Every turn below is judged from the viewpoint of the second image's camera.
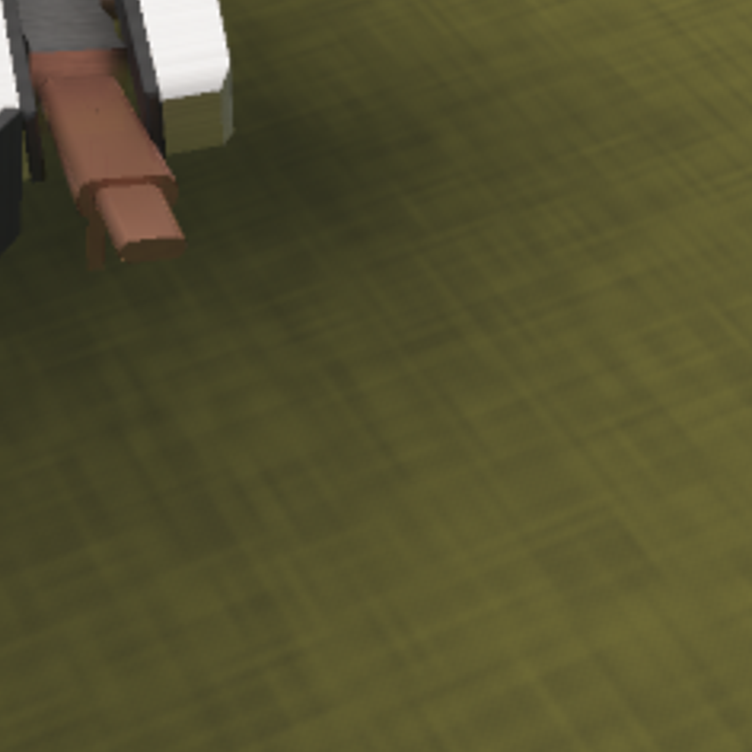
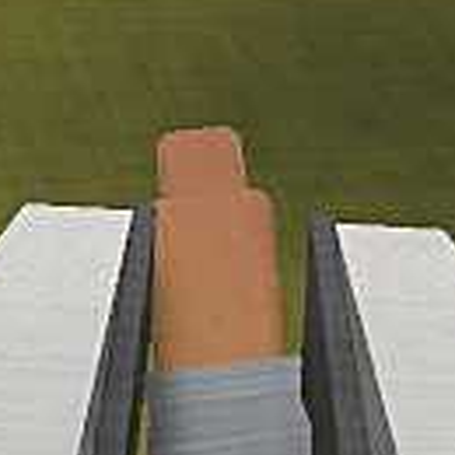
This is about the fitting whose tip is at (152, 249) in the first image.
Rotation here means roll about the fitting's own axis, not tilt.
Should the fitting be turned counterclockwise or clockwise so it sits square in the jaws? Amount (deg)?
Clockwise, 9.1 degrees
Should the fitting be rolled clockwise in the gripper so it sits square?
Yes
